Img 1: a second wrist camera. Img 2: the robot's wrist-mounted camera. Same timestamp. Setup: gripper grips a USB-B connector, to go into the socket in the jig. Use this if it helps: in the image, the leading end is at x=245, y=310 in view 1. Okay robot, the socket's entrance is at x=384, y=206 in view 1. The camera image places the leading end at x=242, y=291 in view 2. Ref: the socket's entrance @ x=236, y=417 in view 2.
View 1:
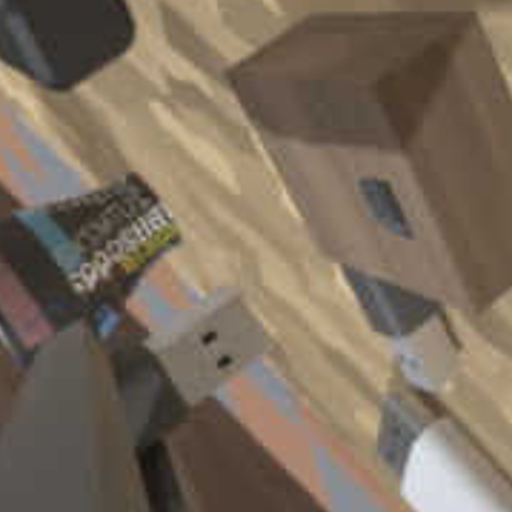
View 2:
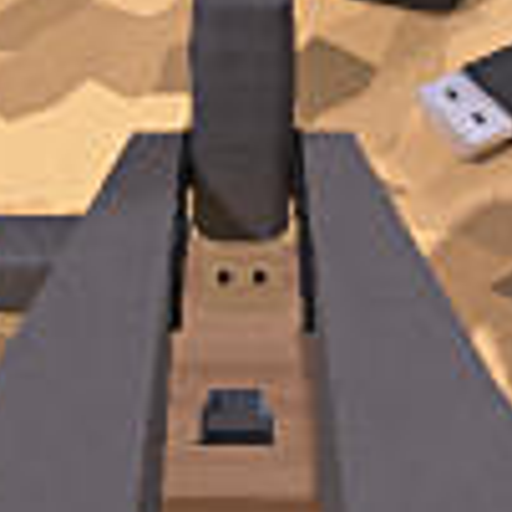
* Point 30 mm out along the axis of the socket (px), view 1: x=187, y=353
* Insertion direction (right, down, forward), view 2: [-0.07, 0.79, 0.62]
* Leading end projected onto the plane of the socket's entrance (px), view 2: x=235, y=416
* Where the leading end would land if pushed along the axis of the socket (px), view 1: x=384, y=207
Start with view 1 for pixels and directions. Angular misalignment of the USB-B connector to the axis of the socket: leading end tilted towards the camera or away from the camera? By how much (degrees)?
5° towards
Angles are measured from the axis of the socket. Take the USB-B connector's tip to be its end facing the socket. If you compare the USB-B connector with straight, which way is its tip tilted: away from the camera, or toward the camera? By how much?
Toward the camera, 5 degrees
